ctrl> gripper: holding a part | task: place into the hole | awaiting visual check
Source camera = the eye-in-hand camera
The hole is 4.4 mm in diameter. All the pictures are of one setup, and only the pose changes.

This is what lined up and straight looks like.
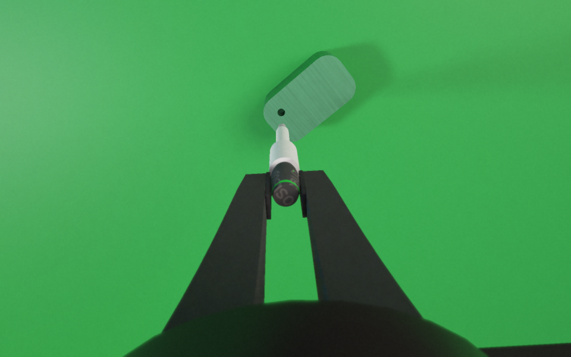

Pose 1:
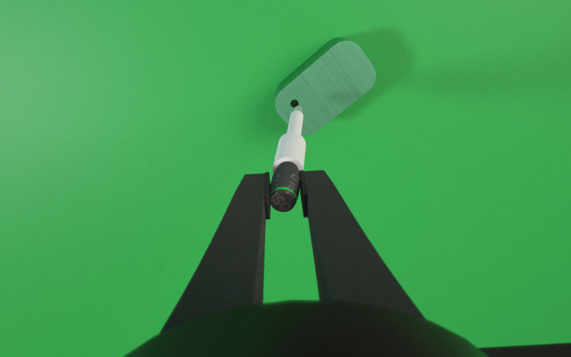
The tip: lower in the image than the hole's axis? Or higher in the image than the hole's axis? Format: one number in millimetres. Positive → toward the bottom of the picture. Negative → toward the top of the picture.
-0.9
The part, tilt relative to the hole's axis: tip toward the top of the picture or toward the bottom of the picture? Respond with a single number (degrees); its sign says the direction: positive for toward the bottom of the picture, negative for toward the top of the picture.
-9
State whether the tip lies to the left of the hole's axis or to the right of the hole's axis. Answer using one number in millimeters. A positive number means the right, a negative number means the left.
1.0
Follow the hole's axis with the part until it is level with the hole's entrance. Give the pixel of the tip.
(296, 102)
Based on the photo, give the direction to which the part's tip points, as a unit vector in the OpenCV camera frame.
[0.10, -0.55, 0.83]
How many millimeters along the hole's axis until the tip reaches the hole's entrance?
Can't tell exactly when looking along the axis: probably 9 to 29 mm. A side view would settle it.

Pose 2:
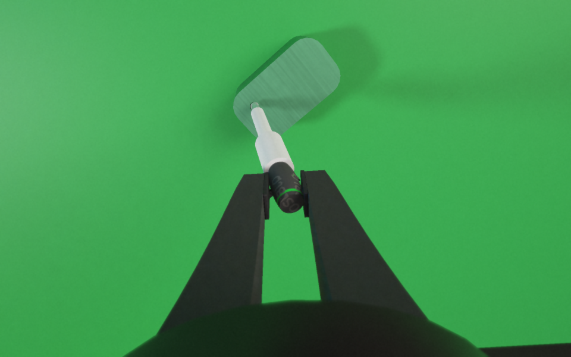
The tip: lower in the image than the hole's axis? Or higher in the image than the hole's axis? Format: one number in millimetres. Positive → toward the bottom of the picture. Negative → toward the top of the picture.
-1.1
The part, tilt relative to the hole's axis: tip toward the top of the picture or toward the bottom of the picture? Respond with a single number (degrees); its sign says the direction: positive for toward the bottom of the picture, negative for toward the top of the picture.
-12
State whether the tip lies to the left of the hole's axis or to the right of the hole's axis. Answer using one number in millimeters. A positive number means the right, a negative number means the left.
0.1
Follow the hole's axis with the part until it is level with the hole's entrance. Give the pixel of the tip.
(254, 104)
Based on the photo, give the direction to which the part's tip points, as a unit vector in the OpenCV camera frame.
[-0.23, -0.57, 0.79]
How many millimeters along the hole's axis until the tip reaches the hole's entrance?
Can't tell exactly when looking along the axis: probably 0 to 16 mm. A side view would settle it.

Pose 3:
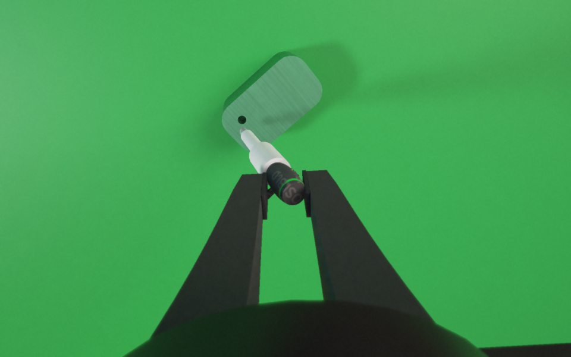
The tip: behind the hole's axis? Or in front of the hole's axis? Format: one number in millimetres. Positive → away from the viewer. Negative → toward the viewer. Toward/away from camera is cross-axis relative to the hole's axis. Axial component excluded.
2.9
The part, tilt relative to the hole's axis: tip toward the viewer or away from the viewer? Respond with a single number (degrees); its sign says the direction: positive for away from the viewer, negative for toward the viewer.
0
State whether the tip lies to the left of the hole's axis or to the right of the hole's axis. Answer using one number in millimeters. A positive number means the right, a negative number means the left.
0.2
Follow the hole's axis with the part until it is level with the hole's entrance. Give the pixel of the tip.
(242, 125)
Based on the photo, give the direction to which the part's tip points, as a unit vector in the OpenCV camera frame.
[-0.32, -0.37, 0.87]
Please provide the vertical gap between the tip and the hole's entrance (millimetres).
10.3

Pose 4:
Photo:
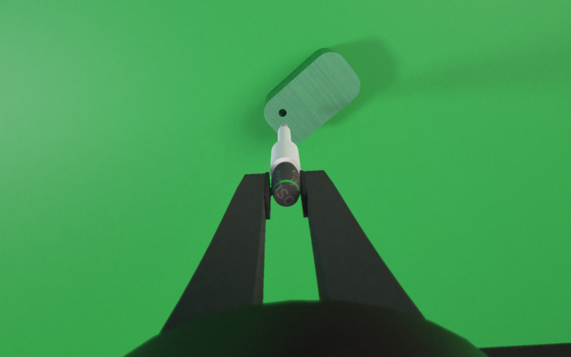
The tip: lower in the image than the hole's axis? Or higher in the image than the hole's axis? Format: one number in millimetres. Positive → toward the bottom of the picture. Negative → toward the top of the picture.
2.0
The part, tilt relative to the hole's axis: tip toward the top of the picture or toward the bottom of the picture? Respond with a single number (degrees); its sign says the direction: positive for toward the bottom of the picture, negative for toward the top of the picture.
0
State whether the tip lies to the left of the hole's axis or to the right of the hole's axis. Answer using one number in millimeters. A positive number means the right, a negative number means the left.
0.3
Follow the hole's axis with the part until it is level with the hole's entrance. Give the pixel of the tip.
(283, 116)
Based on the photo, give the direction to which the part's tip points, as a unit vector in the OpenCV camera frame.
[-0.02, -0.41, 0.91]
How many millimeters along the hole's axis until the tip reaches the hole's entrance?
Can't tell exactly when looking along the axis: probably 13 to 34 mm. A side view would settle it.

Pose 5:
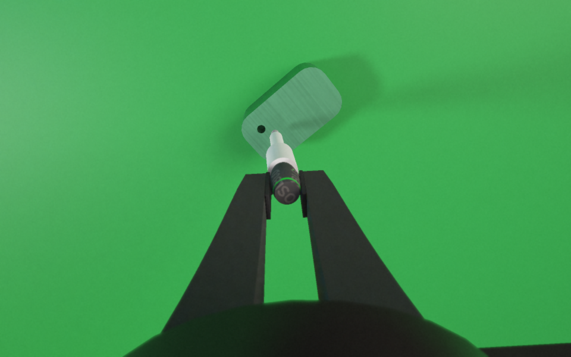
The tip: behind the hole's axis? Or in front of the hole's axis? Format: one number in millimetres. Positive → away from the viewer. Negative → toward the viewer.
0.3
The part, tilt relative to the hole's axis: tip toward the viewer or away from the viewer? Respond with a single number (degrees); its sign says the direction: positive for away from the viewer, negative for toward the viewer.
1
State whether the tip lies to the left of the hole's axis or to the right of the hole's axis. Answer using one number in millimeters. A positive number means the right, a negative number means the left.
6.9
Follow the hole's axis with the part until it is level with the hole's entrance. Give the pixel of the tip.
(274, 129)
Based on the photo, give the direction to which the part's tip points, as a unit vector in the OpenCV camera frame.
[-0.08, -0.36, 0.93]
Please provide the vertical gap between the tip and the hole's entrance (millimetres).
8.3

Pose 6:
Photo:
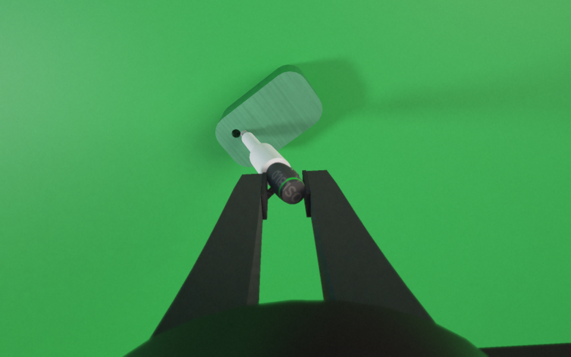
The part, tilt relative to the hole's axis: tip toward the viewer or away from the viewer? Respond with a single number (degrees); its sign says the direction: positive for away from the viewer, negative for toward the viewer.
8
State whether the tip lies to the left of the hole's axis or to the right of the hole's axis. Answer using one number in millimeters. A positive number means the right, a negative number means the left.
3.9
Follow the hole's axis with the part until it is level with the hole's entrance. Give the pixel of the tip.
(244, 133)
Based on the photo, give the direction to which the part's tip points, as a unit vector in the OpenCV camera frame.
[-0.32, -0.35, 0.88]
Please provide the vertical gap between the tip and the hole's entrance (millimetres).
0.7

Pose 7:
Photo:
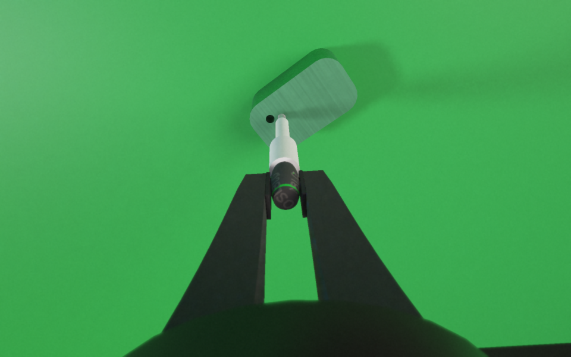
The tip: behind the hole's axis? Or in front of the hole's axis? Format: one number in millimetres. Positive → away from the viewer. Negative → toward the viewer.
-1.7
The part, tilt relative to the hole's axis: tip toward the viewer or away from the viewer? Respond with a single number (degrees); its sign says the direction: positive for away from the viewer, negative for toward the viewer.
0
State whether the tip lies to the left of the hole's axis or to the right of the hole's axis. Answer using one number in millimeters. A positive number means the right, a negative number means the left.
5.7
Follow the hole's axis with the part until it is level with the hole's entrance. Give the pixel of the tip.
(281, 115)
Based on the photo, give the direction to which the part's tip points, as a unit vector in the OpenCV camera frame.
[-0.03, -0.49, 0.87]
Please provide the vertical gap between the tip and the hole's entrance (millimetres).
2.0
